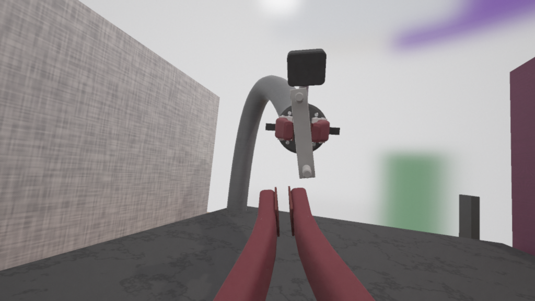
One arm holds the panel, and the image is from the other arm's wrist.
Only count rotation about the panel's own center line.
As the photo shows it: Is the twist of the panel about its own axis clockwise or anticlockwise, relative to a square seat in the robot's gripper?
Anticlockwise
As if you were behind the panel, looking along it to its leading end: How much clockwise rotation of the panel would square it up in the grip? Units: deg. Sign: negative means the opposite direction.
-10
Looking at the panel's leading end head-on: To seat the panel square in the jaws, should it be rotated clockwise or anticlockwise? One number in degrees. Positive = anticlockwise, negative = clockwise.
-10
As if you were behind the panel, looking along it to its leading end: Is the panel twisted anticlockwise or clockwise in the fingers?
Clockwise
